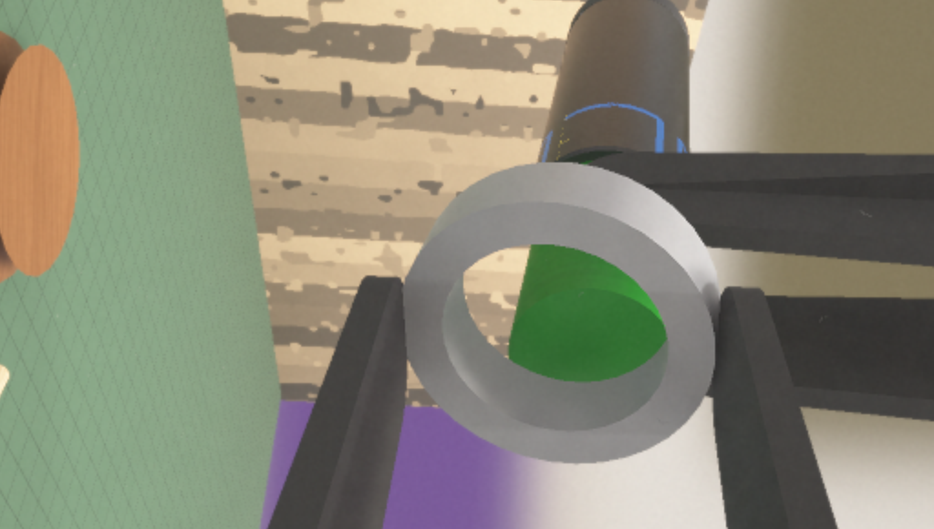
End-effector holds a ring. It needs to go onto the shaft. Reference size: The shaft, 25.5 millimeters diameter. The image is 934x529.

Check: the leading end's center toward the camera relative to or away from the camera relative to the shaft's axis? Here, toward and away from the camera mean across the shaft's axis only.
toward
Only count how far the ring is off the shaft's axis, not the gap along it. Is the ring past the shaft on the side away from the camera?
No
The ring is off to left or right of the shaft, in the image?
Left
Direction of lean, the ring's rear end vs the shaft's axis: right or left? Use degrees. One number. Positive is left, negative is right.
5
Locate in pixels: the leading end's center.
(568, 296)
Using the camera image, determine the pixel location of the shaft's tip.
(591, 358)
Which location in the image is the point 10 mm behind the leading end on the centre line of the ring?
(554, 338)
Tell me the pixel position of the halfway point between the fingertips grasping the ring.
(561, 321)
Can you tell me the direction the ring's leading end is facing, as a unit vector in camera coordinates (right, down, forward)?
[0.19, -0.53, 0.83]
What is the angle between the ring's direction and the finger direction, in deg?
9°
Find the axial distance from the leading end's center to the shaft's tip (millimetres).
5.3 mm
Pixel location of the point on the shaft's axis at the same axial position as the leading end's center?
(588, 380)
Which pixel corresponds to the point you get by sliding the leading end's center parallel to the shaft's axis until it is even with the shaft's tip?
(571, 275)
